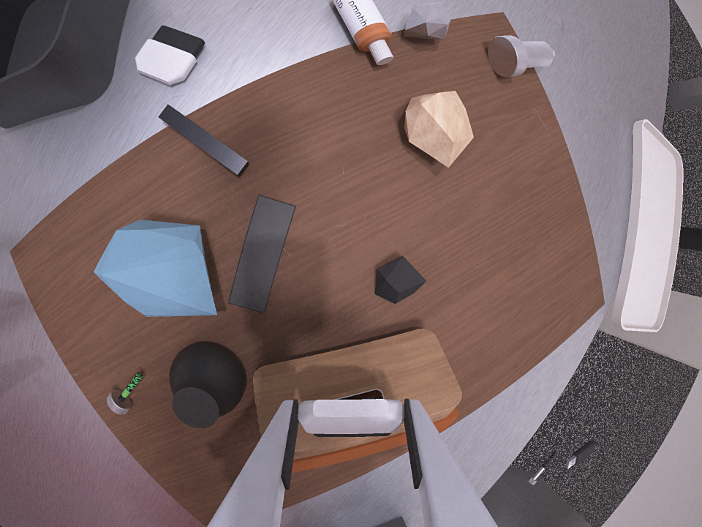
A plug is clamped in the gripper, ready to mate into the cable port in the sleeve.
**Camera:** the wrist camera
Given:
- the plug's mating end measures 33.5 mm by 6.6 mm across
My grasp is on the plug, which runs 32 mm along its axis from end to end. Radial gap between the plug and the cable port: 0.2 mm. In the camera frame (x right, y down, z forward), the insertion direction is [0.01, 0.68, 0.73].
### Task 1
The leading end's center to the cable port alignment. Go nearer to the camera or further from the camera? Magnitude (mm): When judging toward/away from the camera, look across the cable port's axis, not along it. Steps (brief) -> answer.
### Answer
Leading end at (352,429), cable port at (346,404)
Gap along the axis ≈ 6.5 mm
Pushed straight in, it lands at (352,433)
Its miss has a component of 28.7 px nearer to the camera
Scale that way ≈ 2.08 px/mm
Offset = 28.7 / 2.08 = 13.8 mm
Answer: Further, 13.8 mm
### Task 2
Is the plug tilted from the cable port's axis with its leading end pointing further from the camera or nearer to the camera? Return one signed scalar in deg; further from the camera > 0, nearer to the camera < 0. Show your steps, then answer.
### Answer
If it were straight, the plug would be seen about 14° from end-on
It's seen about 14° from end-on
Its rear end leans 14 - 14 = 0°
Answer: 0
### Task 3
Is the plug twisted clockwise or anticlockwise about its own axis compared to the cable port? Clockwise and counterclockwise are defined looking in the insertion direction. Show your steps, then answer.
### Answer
Across its leading end, its midline runs from (312,429) to (391,428)
Matched to the cable port, that would run from (313,438) to (390,419)
So it's rolled about 15° clockwise
Answer: Clockwise
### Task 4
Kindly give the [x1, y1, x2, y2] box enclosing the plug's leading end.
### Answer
[312, 421, 392, 437]
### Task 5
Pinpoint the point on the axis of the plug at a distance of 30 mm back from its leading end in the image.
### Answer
(350,409)
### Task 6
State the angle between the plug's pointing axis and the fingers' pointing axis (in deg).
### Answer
66°
